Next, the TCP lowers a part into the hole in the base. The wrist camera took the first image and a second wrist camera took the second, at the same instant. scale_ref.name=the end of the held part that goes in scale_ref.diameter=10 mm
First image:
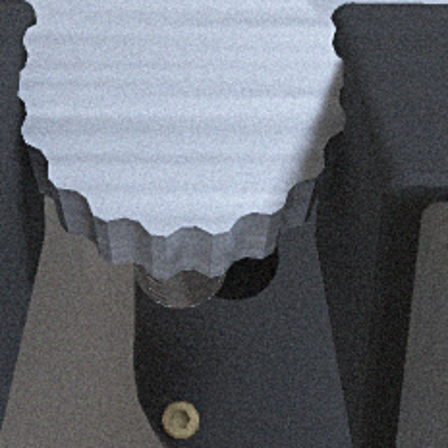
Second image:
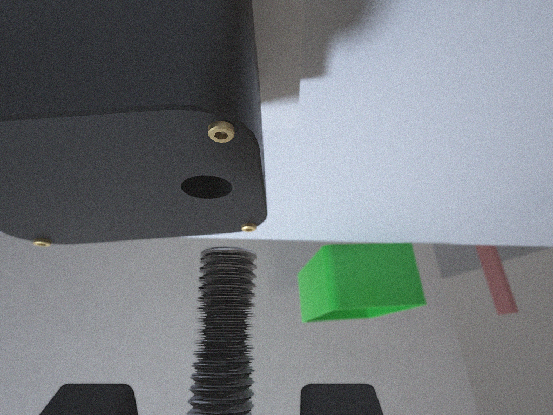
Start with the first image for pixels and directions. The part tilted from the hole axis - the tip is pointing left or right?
left
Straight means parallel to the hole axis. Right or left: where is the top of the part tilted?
right
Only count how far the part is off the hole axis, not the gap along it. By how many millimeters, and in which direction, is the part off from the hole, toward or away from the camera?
4.4 mm toward the camera
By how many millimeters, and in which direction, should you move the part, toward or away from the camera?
4.4 mm away from the camera
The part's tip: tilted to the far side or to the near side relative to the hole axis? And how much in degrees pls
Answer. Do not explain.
2 degrees to the near side
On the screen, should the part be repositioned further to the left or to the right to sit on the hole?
It should be repositioned further to the right.
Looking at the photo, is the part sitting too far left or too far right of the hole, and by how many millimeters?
Too far left, 6.0 mm
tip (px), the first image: (180, 264)
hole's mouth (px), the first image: (234, 256)
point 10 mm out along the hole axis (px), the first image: (232, 231)
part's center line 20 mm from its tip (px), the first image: (181, 190)
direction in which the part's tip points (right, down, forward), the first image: [0.01, 0.46, 0.89]
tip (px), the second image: (229, 253)
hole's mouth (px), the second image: (206, 187)
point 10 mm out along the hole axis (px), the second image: (206, 233)
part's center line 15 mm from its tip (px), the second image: (224, 346)
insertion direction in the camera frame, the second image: [-0.07, -0.92, 0.39]
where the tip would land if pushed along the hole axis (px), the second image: (228, 173)
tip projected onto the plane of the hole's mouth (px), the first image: (190, 301)
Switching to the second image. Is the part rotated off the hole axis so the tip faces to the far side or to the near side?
near side
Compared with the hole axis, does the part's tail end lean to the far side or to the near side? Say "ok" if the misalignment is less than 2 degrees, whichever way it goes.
far side
